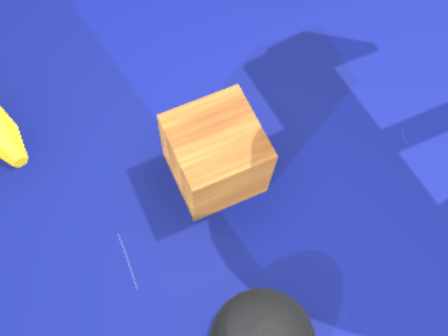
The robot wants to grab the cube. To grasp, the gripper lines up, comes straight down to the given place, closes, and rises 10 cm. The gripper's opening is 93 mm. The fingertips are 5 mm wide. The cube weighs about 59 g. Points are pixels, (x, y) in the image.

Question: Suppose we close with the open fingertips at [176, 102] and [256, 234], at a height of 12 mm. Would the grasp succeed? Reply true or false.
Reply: true
